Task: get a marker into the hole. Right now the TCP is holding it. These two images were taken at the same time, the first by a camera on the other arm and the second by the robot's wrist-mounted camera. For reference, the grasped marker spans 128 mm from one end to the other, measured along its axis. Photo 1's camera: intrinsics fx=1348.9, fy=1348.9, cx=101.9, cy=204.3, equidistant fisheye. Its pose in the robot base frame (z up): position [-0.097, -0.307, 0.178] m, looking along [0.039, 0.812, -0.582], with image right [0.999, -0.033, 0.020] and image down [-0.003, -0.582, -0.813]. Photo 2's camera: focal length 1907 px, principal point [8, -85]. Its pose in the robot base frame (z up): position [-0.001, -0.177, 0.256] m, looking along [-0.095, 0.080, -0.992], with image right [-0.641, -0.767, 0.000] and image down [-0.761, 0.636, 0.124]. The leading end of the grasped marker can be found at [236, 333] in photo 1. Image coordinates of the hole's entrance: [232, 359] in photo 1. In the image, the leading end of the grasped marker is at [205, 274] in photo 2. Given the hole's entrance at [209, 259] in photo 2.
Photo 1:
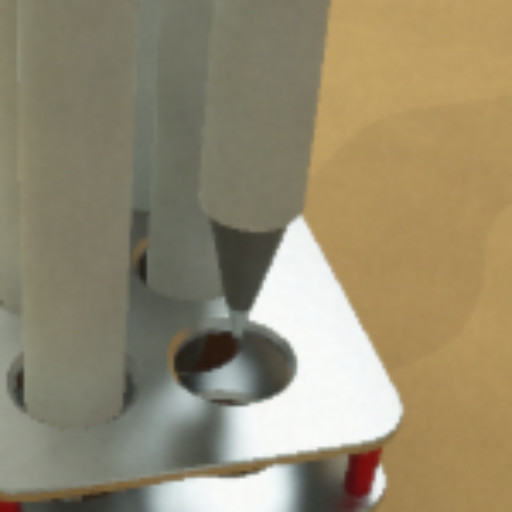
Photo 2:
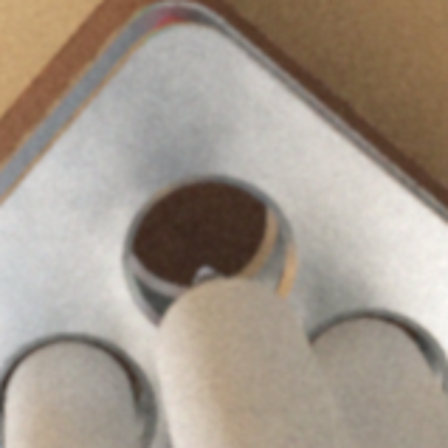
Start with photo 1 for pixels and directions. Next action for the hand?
It's lined up and straight, so slide it straight in.
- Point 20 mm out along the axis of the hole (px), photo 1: [243, 260]
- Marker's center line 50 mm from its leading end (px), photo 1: [267, 52]
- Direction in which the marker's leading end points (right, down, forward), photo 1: [-0.02, 0.81, 0.58]
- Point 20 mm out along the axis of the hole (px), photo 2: [228, 315]
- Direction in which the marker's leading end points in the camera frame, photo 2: [0.00, -0.12, 0.99]
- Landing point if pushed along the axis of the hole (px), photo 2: [201, 262]
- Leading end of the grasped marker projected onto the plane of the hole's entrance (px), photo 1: [234, 355]
